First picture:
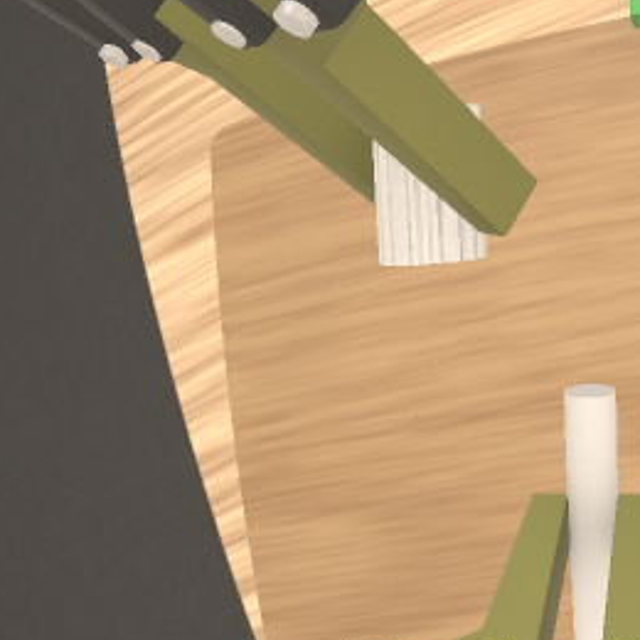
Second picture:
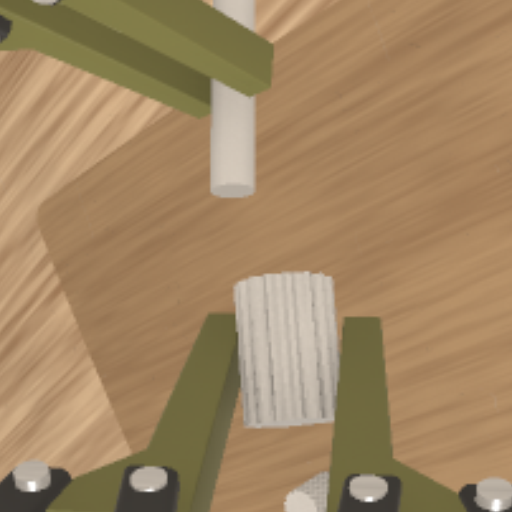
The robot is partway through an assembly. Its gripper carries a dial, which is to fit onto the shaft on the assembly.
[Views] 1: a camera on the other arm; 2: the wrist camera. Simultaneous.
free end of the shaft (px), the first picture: (589, 390)
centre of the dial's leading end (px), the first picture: (433, 260)
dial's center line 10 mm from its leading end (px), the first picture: (429, 193)
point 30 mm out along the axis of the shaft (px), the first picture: (586, 204)
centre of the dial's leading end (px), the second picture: (283, 283)
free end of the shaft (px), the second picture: (232, 191)
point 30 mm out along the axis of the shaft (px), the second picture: (234, 349)
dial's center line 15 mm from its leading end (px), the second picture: (290, 375)
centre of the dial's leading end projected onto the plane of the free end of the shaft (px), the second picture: (280, 147)
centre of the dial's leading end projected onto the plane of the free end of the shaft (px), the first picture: (442, 409)

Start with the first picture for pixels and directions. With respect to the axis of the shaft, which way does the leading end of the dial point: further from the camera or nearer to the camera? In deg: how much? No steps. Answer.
3° nearer

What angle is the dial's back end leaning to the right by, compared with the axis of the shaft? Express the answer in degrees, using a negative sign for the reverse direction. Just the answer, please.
-1

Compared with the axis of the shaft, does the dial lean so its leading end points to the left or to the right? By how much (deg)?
1° right

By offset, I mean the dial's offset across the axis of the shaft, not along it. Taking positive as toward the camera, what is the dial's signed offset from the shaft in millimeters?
+5.9 mm

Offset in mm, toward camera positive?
5.9 mm

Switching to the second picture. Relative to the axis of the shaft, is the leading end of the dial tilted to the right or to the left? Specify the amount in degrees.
3° left

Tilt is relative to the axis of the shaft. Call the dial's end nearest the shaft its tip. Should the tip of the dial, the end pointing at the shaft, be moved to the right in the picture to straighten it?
Yes
